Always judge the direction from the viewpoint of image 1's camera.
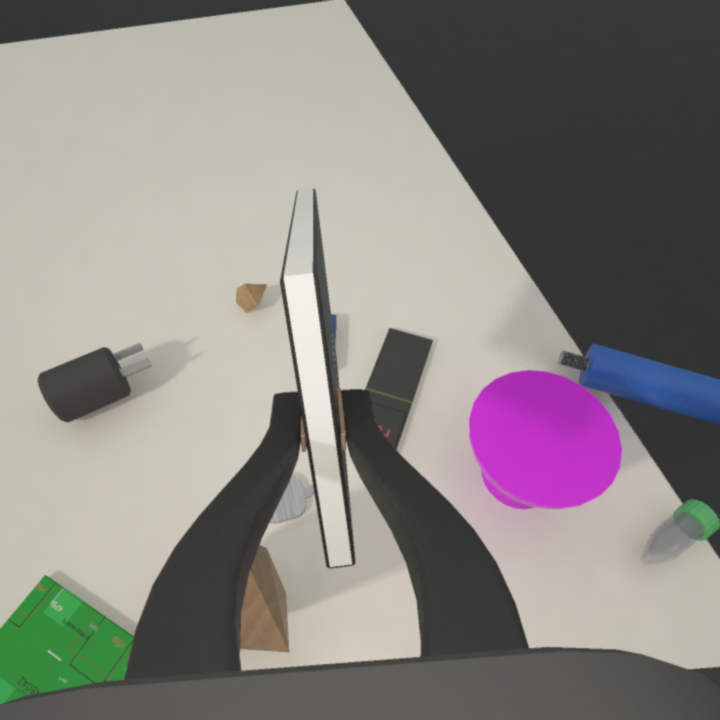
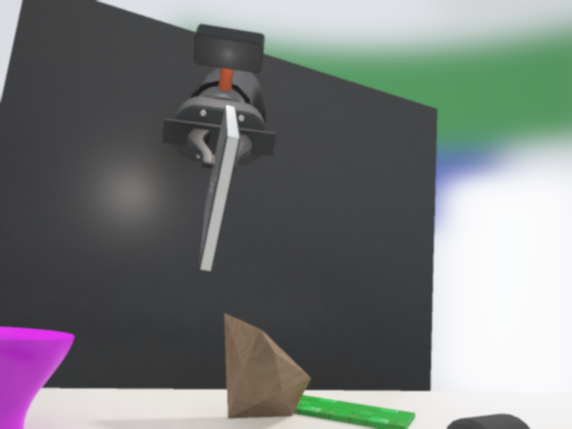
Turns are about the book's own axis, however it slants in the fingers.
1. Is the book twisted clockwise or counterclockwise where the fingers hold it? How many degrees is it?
5° counterclockwise
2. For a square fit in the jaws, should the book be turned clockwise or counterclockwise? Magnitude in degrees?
5° clockwise
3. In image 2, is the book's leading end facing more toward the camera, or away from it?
toward
